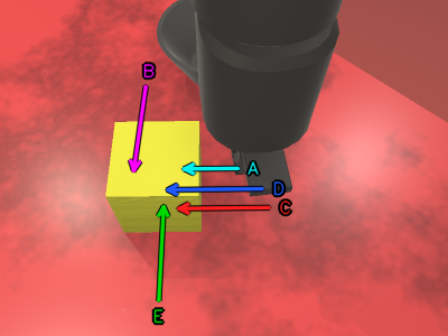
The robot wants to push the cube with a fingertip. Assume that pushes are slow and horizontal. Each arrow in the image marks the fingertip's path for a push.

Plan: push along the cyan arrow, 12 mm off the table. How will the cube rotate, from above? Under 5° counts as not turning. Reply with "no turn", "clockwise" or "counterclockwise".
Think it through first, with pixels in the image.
The push goes from (238, 168) to (184, 168).
In the image, it goes mostly left.
The center of mass is at (160, 179). Projected to the push's height, it's at (162, 189).
The push's line passes above the center of mass.
Pushing left, above the center of mass, turns it counterclockwise.
Answer: counterclockwise
